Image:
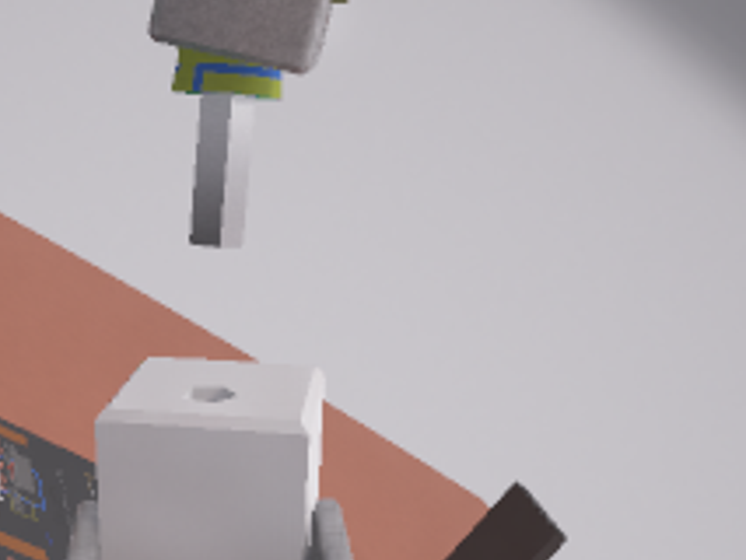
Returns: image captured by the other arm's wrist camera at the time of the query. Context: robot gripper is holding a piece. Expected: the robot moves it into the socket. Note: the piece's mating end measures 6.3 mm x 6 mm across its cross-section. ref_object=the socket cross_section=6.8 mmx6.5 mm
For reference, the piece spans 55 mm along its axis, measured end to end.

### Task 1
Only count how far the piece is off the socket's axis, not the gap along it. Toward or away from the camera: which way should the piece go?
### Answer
Away from the camera
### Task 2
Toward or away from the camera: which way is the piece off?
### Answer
Toward the camera
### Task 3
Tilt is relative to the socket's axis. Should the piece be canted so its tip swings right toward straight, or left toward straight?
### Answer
Right
